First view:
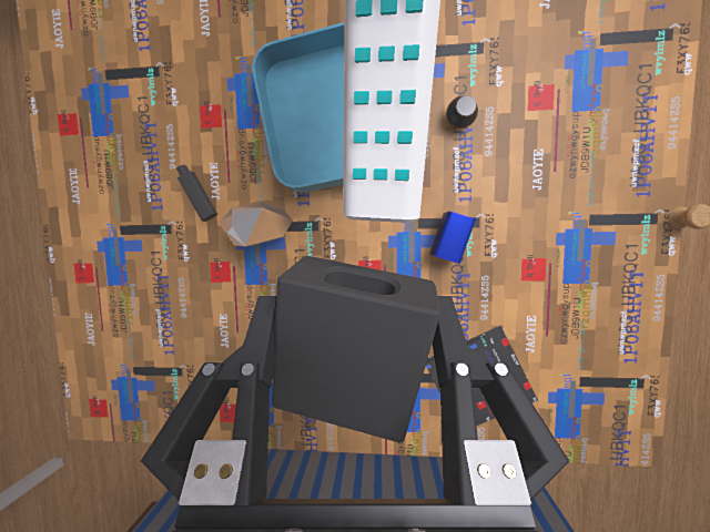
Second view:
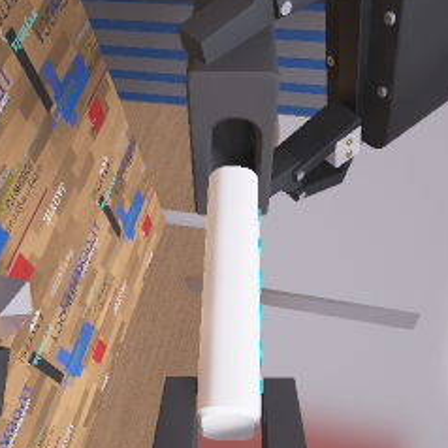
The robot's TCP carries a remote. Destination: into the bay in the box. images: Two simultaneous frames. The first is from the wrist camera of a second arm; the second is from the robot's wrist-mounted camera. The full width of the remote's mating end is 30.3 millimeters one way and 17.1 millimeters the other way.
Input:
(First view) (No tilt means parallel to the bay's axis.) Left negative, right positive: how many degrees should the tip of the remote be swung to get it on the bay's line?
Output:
-7°
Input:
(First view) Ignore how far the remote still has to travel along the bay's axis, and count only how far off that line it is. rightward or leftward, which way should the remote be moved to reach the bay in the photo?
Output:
leftward
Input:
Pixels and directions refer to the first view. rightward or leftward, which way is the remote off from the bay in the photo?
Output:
rightward
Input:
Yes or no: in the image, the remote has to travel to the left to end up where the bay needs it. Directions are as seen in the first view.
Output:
Yes
